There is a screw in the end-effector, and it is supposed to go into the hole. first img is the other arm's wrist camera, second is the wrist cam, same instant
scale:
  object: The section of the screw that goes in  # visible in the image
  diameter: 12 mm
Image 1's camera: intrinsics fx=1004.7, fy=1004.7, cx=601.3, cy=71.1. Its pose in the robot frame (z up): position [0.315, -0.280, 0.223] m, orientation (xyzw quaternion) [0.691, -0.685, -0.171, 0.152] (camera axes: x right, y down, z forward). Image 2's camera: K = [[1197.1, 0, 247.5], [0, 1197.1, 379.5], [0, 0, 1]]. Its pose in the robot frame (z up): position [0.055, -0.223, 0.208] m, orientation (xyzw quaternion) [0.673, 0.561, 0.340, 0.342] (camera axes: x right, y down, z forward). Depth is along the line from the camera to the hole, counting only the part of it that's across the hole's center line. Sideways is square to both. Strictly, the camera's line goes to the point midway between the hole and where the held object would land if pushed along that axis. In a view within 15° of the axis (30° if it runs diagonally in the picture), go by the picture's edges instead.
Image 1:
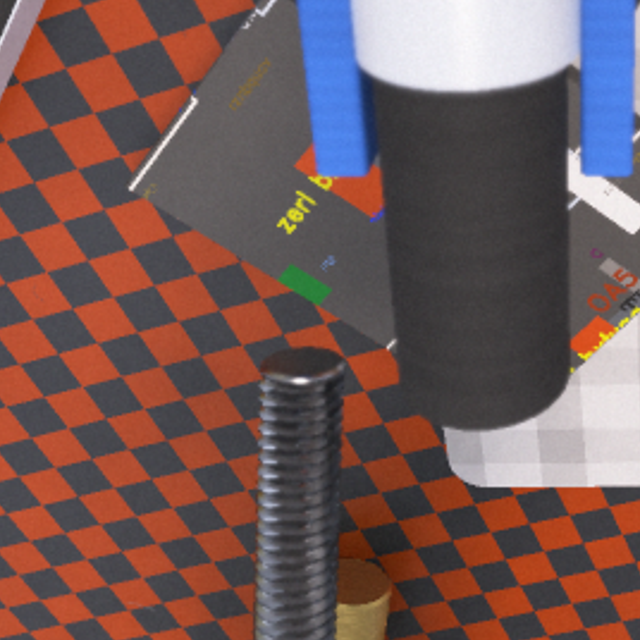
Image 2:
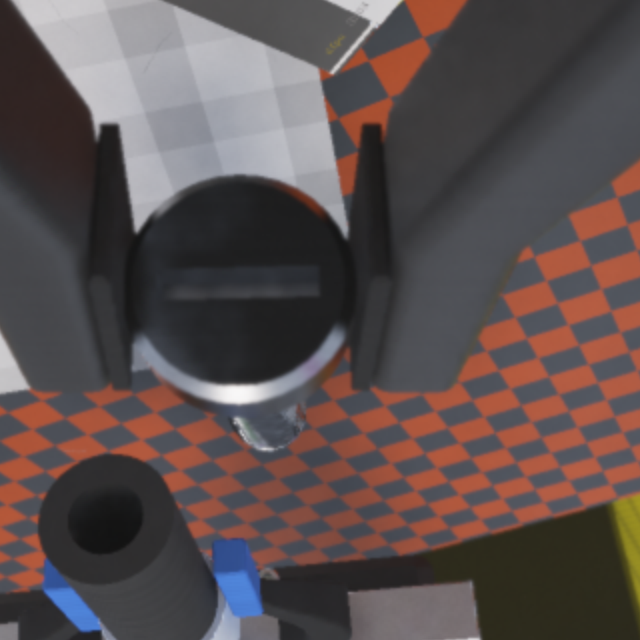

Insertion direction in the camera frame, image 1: [0.00, -0.93, -0.38]
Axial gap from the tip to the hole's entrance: 7.4 mm
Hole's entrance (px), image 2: (105, 517)
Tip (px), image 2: (268, 413)

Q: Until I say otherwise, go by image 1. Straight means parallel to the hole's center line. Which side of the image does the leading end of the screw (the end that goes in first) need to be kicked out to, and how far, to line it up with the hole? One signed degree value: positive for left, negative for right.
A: 7°

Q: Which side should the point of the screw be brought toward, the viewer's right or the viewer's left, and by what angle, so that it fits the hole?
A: The viewer's left, 7°

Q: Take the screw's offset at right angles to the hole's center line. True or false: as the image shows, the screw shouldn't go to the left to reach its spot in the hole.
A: True

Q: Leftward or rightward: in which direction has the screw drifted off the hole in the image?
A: Leftward
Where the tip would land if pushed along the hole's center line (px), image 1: (297, 317)
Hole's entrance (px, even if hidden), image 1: (485, 371)
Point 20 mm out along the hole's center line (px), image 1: (491, 489)
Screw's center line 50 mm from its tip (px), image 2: (250, 338)

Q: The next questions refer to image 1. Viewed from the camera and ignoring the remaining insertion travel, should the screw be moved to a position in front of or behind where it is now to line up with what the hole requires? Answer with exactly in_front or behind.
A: in_front

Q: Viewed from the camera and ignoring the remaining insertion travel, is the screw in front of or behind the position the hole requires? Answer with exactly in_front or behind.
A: behind
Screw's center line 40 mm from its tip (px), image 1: (295, 623)
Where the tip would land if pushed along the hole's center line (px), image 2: (273, 434)

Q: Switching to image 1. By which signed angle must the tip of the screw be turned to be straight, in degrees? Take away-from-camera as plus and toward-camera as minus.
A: -15°

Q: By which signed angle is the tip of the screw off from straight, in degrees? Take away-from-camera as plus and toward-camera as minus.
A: +15°
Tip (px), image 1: (303, 361)
